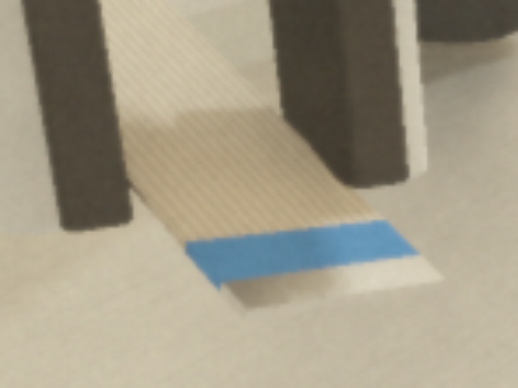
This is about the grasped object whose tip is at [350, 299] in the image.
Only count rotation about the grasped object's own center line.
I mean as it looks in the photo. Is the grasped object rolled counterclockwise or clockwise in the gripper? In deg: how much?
9° clockwise
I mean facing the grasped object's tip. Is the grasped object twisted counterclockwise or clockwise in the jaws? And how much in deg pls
9° clockwise
